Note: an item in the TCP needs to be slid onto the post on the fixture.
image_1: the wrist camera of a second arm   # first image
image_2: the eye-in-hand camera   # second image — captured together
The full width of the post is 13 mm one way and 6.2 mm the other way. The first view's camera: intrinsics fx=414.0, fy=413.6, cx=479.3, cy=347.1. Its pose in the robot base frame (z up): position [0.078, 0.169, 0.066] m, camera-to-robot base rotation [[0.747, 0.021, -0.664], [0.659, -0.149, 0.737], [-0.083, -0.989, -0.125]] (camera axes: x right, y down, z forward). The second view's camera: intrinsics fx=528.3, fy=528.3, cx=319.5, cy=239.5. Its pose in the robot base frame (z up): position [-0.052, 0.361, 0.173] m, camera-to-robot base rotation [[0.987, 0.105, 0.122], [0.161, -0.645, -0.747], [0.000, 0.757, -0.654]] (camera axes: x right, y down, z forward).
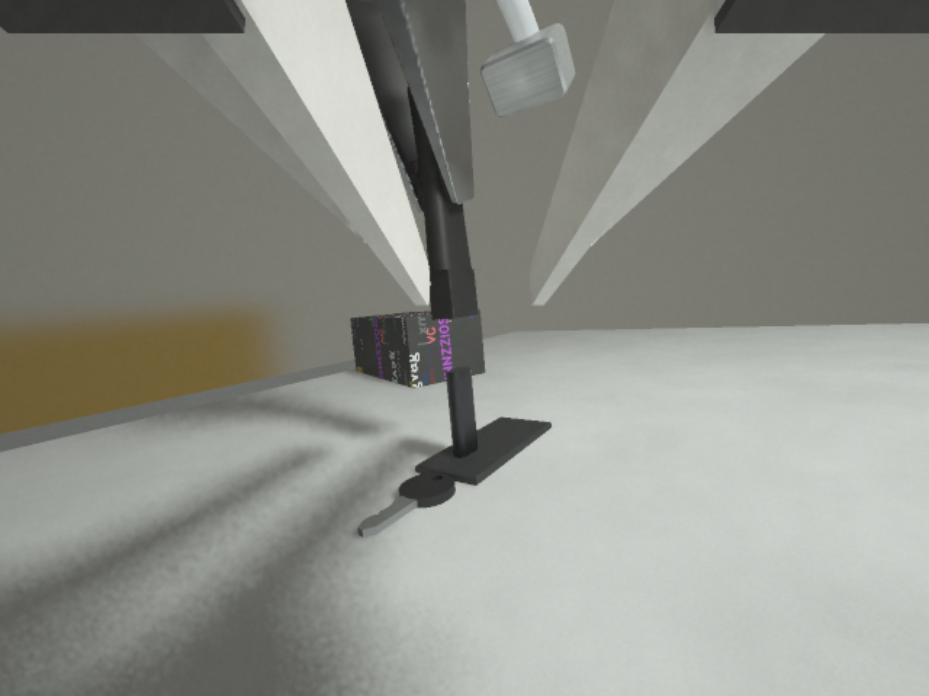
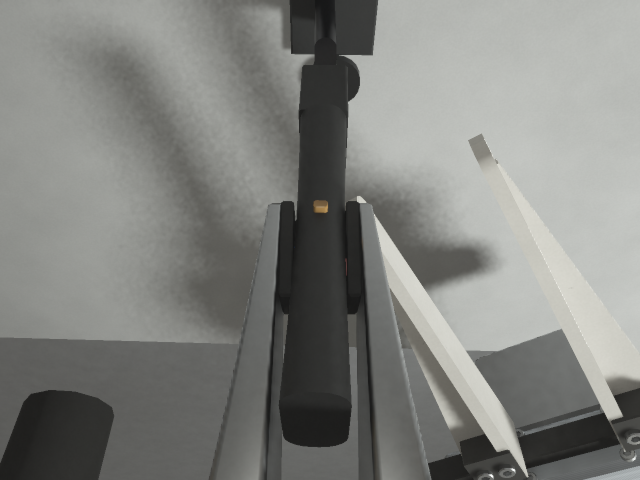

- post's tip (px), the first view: (458, 369)
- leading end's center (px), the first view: (456, 317)
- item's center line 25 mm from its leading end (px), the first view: (448, 253)
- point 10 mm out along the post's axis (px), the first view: (456, 344)
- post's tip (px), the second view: (325, 59)
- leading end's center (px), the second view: (324, 96)
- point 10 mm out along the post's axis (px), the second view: (325, 79)
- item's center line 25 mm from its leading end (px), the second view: (322, 161)
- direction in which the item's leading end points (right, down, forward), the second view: [0.02, -0.76, 0.65]
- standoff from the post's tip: 21 mm
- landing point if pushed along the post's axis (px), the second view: (324, 52)
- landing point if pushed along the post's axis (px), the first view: (460, 368)
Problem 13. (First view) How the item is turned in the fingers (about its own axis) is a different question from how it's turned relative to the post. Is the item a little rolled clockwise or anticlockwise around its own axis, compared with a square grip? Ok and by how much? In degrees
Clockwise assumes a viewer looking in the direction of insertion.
0.0°
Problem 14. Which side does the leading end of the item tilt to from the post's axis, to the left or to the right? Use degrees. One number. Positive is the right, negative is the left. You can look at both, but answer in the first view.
1.2
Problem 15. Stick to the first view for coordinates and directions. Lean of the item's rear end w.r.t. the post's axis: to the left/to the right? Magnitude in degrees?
1.2° left
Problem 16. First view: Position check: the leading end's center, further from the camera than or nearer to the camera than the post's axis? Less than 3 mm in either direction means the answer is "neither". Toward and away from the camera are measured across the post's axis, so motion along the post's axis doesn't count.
neither
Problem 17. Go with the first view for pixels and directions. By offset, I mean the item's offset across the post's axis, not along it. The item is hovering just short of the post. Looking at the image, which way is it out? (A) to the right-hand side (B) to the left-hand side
A
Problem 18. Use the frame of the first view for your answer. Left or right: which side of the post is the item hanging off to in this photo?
right
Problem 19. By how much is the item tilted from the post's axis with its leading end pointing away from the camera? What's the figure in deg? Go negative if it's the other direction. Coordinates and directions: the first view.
-0.5
